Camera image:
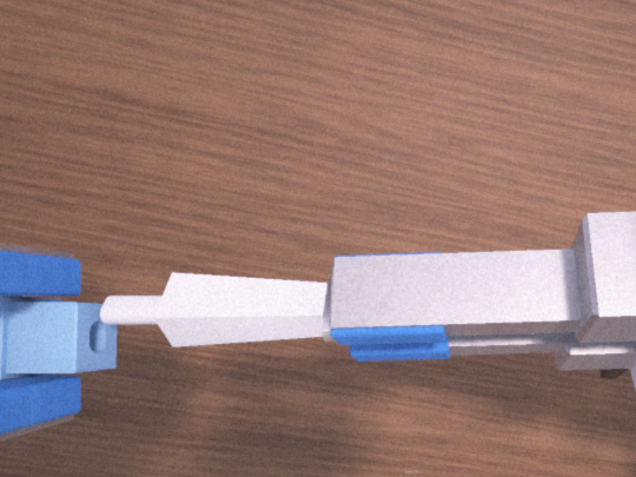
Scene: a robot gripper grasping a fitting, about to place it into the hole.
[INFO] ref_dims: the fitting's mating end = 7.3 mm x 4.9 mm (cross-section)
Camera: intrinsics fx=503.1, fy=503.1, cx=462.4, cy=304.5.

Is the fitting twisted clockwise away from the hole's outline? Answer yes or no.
Yes

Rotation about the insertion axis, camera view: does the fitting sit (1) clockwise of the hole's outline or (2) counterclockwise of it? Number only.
1

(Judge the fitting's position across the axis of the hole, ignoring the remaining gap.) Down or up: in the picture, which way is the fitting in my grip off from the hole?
up

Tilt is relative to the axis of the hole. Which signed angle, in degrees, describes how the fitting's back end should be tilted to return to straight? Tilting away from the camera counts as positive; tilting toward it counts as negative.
-6.8°

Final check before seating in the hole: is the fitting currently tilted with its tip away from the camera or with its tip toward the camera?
It is tilted with its tip 6.8° toward the camera.

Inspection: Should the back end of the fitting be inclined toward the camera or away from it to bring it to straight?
The back end should be inclined 6.8° toward the camera.

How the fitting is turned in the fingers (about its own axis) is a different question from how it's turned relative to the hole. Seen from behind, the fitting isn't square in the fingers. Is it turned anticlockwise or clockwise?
clockwise

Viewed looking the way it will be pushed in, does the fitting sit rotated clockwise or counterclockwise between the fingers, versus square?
clockwise
